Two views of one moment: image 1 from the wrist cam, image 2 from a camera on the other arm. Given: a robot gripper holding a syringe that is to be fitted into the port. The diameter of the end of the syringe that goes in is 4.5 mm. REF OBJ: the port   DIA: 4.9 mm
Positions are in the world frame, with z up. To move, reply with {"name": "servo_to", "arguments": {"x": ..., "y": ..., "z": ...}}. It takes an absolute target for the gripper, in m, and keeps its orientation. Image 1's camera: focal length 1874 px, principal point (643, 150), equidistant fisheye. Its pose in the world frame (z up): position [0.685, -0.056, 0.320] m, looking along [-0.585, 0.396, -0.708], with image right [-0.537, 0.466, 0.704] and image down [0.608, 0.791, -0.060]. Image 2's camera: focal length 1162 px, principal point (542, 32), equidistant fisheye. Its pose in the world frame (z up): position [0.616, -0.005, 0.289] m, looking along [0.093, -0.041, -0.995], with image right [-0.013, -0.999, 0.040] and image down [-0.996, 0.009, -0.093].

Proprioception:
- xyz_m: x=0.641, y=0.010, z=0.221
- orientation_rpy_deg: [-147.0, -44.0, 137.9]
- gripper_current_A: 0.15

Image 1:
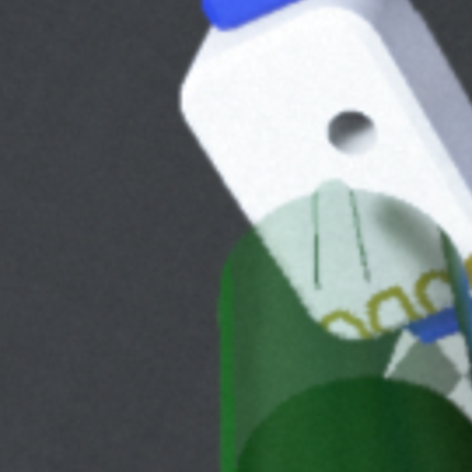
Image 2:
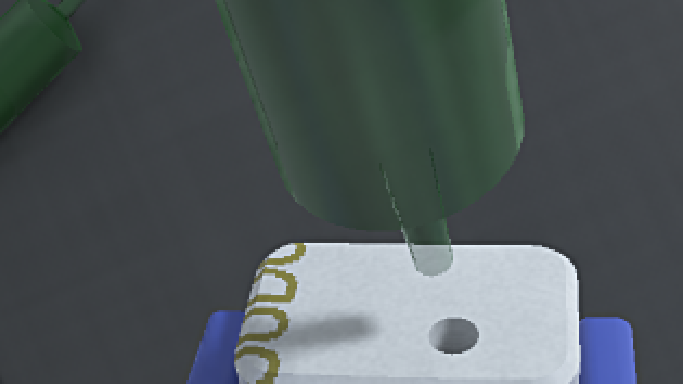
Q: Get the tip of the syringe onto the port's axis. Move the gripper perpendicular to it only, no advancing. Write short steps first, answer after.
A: Now at x=0.641, y=0.010, z=0.221
Move by x=-0.001, y=-0.001, z=0.001
x: 0.641 - 0.001 = 0.640
y: 0.010 - 0.001 = 0.009
z: 0.221 + 0.001 = 0.222
=> {"name": "servo_to", "arguments": {"x": 0.640, "y": 0.009, "z": 0.222}}
